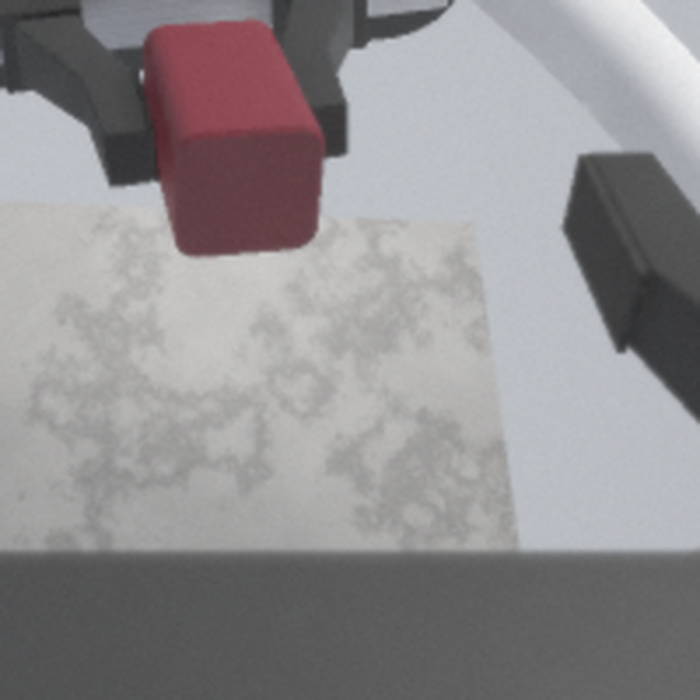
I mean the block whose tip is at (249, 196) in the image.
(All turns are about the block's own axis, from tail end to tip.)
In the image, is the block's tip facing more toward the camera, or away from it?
Toward
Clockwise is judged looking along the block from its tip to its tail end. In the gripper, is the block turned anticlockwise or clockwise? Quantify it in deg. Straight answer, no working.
4.2° clockwise
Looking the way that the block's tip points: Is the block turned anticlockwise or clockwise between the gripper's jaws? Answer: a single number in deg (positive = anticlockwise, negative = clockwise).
4.2
